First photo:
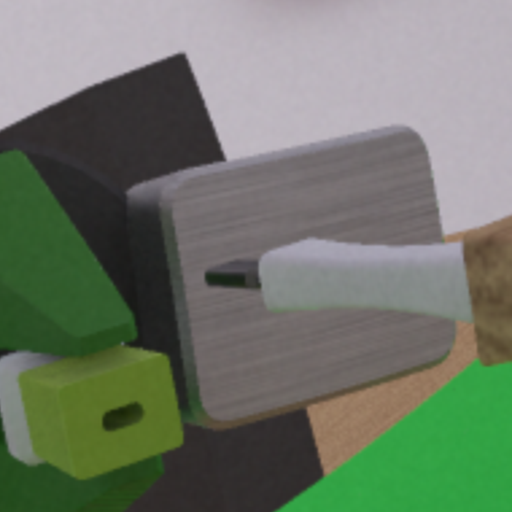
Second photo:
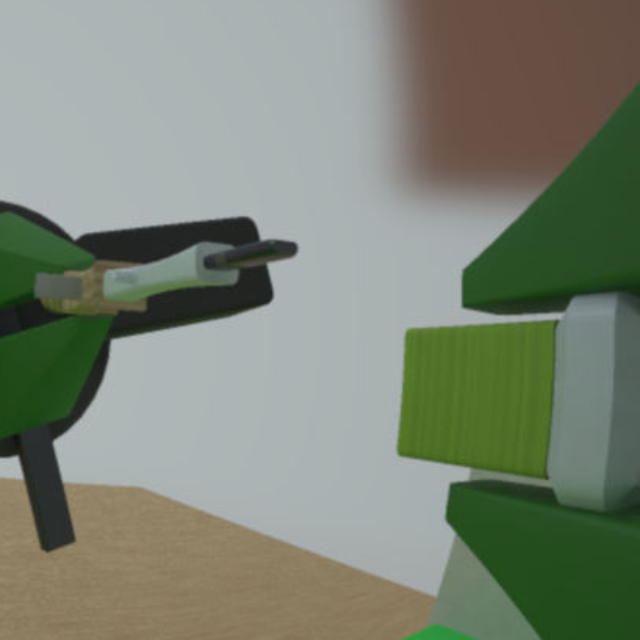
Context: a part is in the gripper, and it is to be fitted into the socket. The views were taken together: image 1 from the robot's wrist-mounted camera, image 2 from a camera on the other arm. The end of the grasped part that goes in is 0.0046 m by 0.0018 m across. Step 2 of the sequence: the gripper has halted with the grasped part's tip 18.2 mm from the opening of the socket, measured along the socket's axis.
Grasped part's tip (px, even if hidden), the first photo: (220, 273)
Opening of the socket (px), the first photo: (123, 417)
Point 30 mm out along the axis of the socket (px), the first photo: (247, 461)
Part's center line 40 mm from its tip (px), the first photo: (470, 278)
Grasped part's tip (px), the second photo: (286, 247)
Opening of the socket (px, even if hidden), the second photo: (443, 394)
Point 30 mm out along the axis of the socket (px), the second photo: (263, 384)
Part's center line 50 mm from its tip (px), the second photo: (112, 287)
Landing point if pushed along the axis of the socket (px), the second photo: (404, 219)
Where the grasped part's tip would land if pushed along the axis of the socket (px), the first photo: (148, 271)
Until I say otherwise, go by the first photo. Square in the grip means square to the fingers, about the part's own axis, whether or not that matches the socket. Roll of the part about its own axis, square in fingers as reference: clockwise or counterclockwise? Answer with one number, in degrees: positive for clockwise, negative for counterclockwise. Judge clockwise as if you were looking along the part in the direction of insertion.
-18
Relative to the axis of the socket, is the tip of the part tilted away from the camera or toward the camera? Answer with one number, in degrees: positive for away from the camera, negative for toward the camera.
+1
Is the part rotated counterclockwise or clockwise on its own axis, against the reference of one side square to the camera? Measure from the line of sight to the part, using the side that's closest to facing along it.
Counterclockwise
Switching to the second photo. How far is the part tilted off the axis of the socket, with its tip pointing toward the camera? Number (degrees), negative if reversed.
+1
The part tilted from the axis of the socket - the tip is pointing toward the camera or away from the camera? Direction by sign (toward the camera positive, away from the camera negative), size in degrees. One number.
+1
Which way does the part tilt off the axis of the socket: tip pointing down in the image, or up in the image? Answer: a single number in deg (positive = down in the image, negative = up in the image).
0
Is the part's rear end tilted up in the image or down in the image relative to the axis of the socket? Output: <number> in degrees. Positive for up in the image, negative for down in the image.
0
